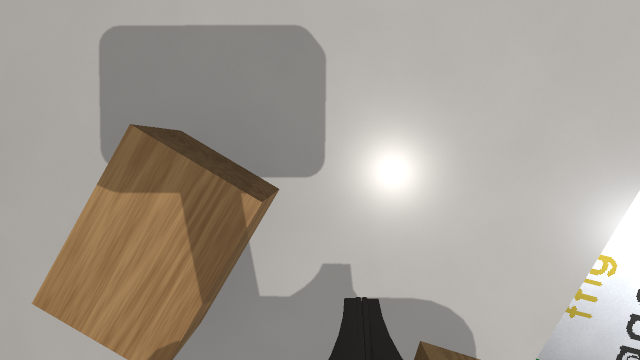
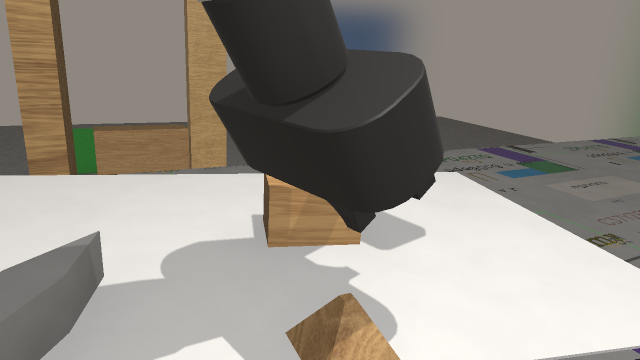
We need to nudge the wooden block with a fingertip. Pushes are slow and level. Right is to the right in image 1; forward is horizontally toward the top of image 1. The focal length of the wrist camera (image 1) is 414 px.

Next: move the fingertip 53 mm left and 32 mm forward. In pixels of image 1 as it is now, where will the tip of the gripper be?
(205, 218)

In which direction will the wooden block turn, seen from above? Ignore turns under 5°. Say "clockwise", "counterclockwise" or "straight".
counterclockwise
